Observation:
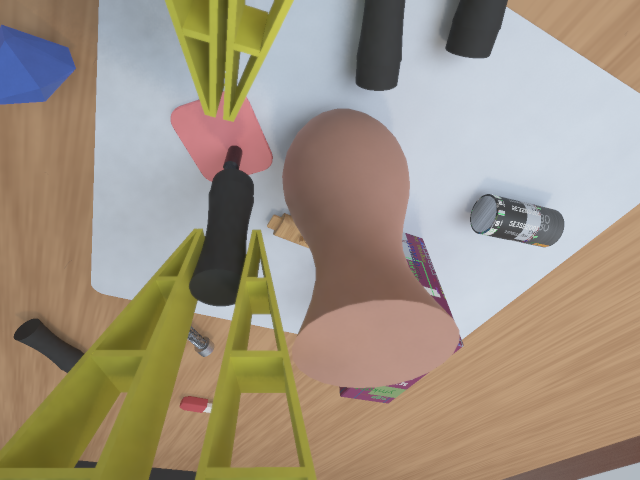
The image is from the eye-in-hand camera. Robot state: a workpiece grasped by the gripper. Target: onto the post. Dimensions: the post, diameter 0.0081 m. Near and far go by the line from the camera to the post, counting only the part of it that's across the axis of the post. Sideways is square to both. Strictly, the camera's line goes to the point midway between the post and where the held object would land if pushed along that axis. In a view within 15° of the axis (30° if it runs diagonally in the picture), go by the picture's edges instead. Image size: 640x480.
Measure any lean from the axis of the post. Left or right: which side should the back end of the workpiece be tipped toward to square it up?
Left

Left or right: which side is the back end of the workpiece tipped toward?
Right

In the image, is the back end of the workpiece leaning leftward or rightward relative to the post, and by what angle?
Rightward, 3°

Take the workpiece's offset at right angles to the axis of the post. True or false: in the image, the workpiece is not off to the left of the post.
True

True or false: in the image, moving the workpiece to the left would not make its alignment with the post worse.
True

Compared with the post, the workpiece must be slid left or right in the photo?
Left

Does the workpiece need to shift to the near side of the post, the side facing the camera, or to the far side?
far

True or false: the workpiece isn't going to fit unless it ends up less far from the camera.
False

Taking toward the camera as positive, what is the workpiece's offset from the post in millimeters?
1.7 mm
